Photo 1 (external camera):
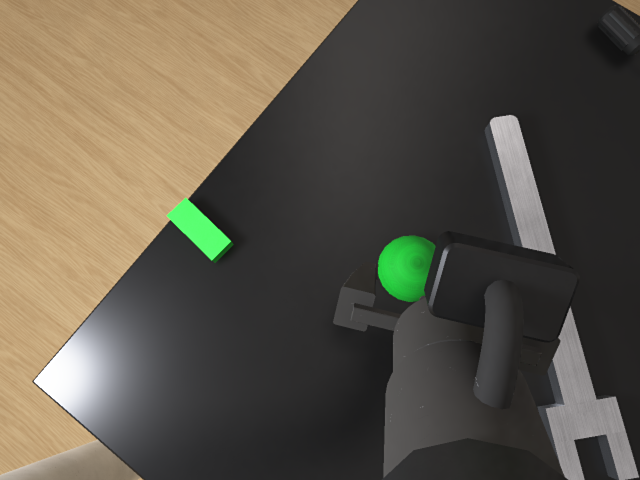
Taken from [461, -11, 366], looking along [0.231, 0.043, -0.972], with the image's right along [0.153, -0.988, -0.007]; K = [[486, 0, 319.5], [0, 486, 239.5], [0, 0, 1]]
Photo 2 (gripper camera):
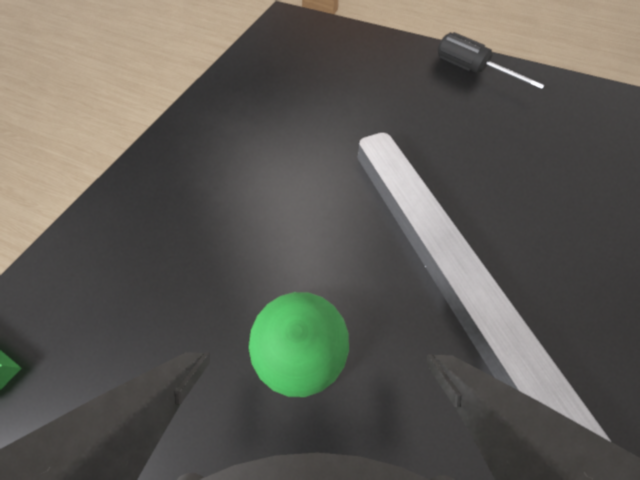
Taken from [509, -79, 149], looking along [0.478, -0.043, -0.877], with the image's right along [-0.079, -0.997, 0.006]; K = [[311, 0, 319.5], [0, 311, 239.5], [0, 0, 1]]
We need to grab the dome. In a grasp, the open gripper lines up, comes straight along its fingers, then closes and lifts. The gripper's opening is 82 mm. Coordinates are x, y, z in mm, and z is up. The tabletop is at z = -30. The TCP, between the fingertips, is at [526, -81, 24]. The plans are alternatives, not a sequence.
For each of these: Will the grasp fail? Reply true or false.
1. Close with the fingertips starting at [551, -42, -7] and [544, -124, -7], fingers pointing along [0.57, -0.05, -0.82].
true
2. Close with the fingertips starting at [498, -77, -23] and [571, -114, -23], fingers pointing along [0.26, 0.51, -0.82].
true
